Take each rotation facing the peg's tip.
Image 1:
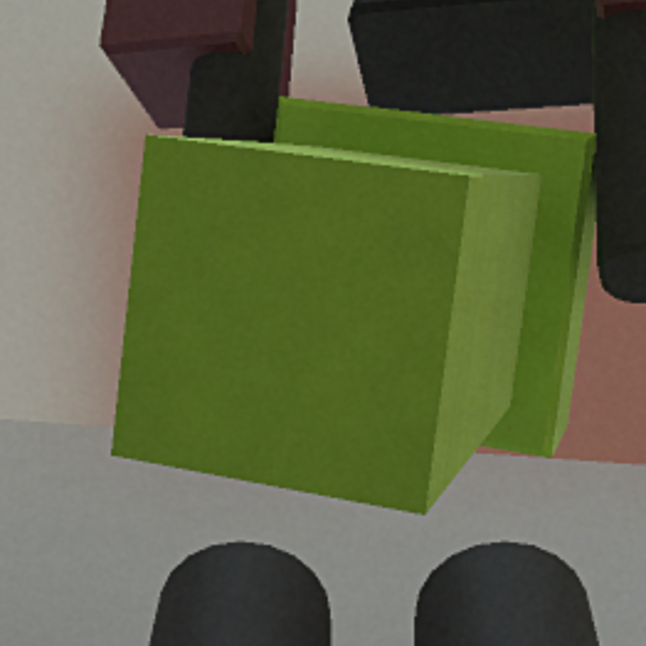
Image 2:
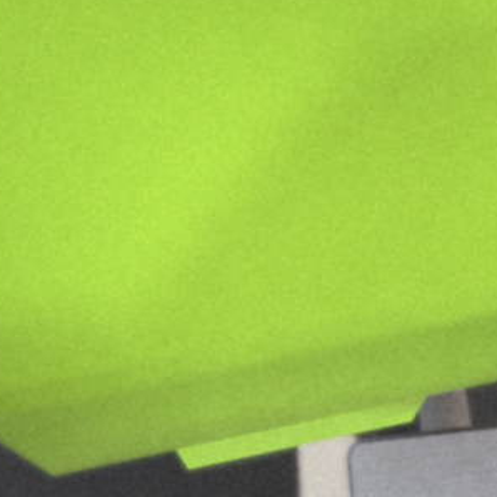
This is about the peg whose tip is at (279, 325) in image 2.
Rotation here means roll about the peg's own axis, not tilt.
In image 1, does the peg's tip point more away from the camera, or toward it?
toward

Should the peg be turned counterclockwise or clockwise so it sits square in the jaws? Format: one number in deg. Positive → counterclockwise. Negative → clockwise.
11
